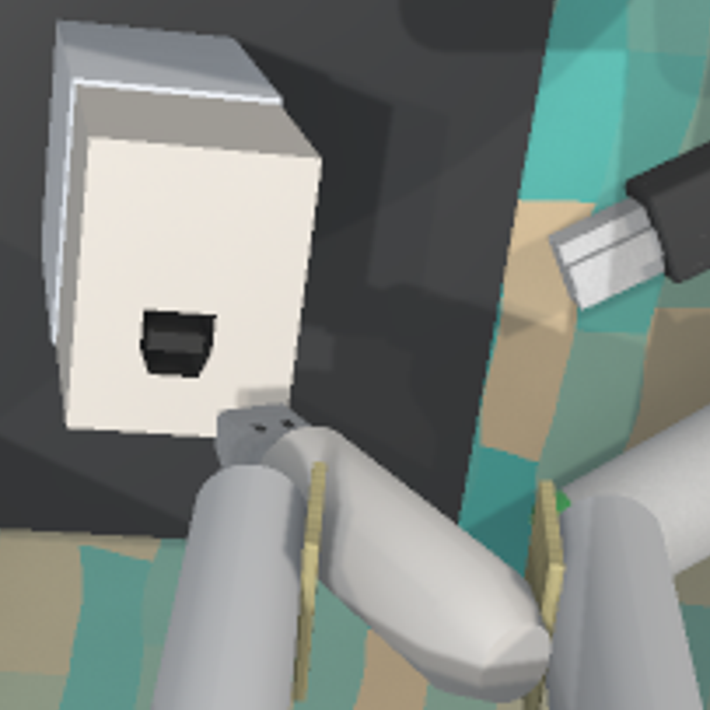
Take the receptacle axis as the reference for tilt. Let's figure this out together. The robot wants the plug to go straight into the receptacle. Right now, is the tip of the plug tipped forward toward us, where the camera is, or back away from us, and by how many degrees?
Forward toward us, 12 degrees.
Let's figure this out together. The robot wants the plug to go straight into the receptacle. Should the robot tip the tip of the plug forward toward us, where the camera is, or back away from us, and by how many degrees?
Back away from us, 12 degrees.
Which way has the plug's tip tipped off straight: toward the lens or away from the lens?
Toward the lens, by 12°.
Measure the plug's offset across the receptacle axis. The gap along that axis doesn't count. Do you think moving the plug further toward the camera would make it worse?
No
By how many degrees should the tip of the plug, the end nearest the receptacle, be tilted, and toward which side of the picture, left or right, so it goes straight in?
18° to the right
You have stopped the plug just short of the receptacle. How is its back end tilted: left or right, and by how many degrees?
Right, 18°
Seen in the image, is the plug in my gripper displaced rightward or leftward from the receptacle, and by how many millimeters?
Rightward, 4.1 mm
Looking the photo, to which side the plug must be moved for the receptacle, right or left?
Left
